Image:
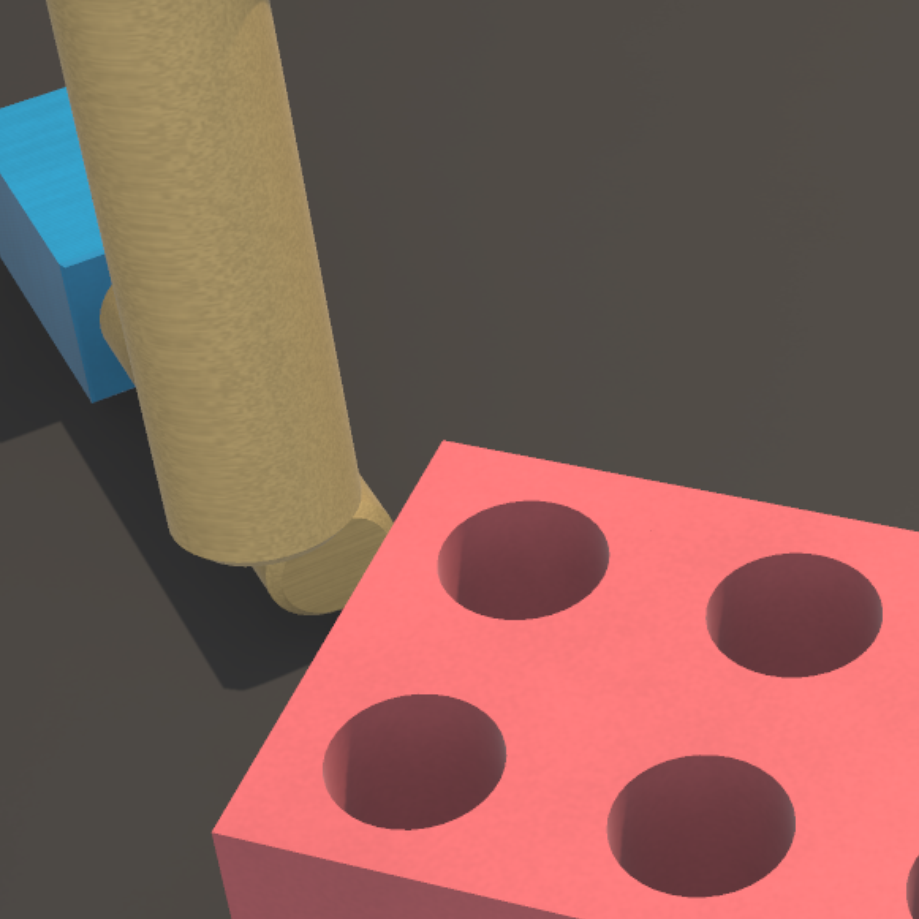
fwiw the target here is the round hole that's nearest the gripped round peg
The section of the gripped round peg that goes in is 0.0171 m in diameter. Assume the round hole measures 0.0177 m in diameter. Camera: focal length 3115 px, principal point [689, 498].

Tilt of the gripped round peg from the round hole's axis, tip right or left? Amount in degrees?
right, 1 deg

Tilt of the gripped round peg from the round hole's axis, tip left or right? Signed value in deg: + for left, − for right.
-1

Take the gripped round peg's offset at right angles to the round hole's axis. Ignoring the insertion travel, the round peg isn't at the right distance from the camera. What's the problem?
It's too close to the camera.

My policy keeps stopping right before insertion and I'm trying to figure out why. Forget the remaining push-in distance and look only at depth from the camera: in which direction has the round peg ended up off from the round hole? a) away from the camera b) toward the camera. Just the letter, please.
b

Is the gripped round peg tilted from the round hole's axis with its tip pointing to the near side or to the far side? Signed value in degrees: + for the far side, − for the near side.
-9

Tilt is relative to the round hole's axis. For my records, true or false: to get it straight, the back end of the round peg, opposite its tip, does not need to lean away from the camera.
True
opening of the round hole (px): [414, 760]
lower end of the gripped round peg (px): [267, 519]
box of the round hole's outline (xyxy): [322, 694, 506, 829]
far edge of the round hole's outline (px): [402, 696]
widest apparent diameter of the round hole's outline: 184 px
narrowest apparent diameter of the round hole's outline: 133 px
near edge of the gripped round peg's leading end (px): [274, 564]
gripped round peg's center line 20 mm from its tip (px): [226, 324]
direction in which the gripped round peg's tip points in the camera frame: [0.10, 0.83, 0.56]

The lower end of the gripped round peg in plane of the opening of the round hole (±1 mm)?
no
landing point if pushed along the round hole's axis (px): [319, 787]
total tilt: 9 deg
